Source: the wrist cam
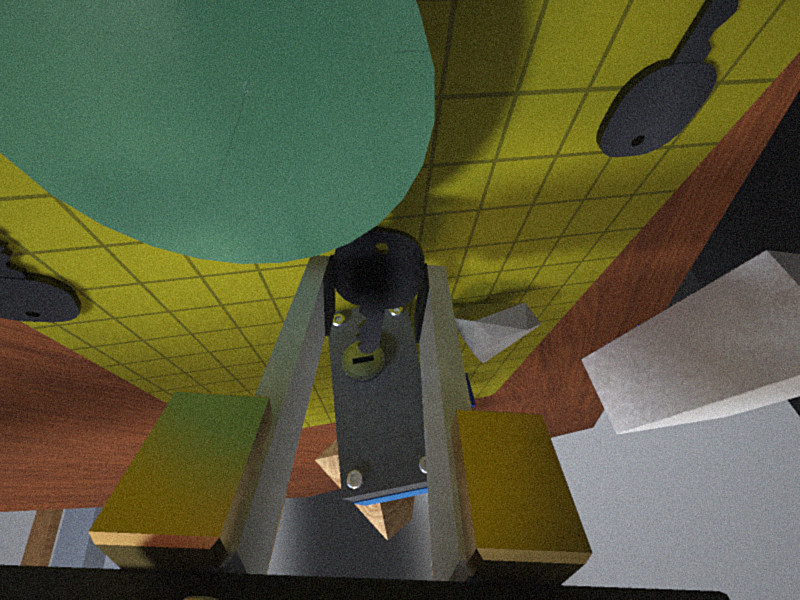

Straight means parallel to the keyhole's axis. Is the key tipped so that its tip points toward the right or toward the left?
Its tip points toward the left.
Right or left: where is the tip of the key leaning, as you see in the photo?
left
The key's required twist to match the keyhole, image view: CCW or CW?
CCW
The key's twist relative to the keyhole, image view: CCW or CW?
CW
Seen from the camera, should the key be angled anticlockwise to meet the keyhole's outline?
Yes
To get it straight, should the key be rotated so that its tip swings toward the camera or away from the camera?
Away from the camera
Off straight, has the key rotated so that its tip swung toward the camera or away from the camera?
Toward the camera
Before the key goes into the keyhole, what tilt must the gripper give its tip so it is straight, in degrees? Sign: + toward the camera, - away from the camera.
-18°
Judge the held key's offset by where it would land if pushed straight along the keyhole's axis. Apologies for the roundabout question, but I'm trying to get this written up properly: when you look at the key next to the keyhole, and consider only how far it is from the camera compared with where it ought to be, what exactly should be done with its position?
Move it farther from the camera
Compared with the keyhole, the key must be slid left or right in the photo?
Left
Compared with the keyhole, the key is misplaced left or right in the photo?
Right
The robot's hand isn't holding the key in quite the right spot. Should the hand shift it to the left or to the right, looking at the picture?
It should shift it to the left.
